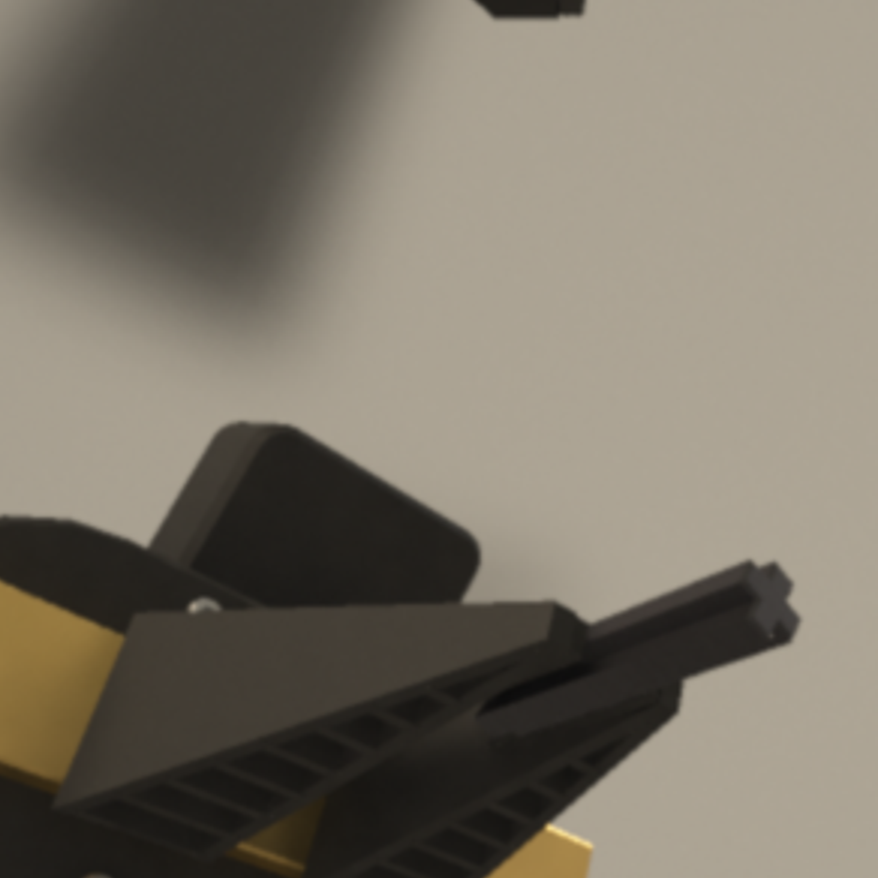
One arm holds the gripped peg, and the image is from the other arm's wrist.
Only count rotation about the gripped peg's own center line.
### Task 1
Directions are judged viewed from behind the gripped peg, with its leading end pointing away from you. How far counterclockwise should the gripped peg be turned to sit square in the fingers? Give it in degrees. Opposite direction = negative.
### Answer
-19
